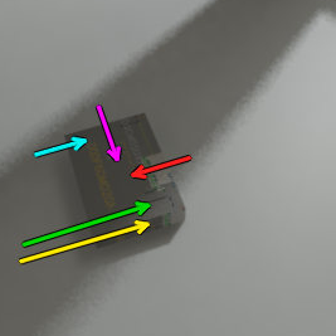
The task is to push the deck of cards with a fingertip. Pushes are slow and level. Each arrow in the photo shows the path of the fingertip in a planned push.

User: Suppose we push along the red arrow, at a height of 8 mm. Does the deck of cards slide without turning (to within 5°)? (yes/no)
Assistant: yes
